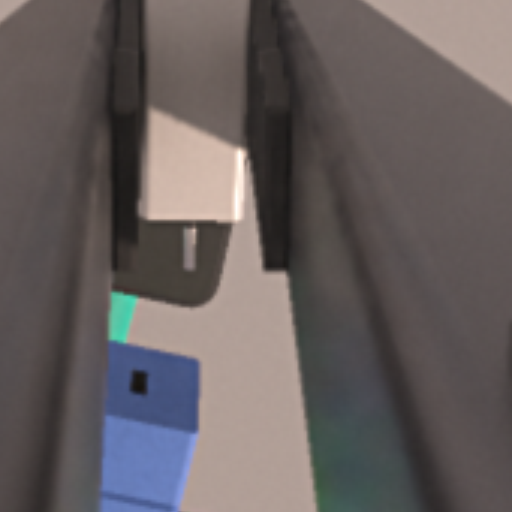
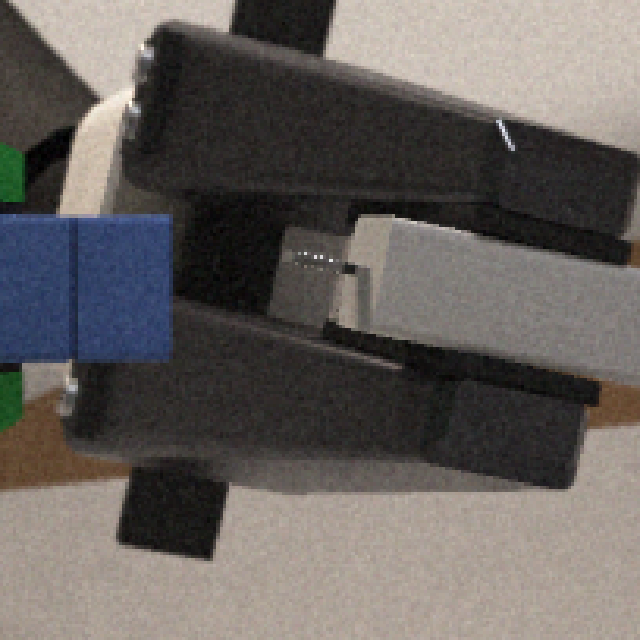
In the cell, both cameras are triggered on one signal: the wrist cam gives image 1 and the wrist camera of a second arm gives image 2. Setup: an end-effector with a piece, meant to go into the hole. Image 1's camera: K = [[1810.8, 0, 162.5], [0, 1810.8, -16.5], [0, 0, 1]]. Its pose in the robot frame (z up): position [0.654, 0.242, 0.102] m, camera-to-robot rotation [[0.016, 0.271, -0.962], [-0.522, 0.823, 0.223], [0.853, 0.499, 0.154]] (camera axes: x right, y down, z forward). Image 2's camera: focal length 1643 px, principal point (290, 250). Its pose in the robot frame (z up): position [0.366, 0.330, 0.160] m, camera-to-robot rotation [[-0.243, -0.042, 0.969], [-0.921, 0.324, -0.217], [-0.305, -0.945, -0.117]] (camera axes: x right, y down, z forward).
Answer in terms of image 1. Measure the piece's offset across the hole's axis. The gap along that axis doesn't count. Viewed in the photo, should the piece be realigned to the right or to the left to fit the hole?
Left
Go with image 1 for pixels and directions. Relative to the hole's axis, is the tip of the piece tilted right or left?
Right
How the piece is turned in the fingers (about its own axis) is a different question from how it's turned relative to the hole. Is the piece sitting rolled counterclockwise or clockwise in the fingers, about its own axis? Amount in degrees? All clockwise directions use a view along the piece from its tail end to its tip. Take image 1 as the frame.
Unclear from this view: probably between 14 deg clockwise and 20 deg counterclockwise. I'd look again from closer, or from another side.
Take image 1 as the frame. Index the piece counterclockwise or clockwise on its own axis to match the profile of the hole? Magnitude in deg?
Hard to tell from this view: somewhere between 10 deg clockwise and 24 deg counterclockwise. I'd look again from closer, or from another side.
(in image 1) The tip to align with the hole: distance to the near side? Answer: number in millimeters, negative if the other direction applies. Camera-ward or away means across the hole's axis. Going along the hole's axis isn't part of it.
+8
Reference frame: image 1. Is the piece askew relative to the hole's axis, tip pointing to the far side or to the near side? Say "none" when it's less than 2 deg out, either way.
none
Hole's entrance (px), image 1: (139, 382)
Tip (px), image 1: (188, 261)
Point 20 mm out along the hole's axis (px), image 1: (186, 185)
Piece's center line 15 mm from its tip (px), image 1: (193, 112)
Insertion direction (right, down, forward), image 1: [-0.22, 0.94, 0.26]
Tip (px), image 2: (288, 256)
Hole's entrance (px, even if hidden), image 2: (156, 286)
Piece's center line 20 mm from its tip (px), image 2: (517, 303)
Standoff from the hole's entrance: 9 mm
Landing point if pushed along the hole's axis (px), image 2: (172, 256)
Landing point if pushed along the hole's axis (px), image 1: (167, 350)
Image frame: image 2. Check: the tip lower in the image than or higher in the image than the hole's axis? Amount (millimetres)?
2 mm higher
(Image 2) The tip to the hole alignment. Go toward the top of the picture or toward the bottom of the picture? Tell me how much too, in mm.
2 mm down
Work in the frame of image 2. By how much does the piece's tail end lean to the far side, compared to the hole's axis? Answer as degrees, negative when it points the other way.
-1
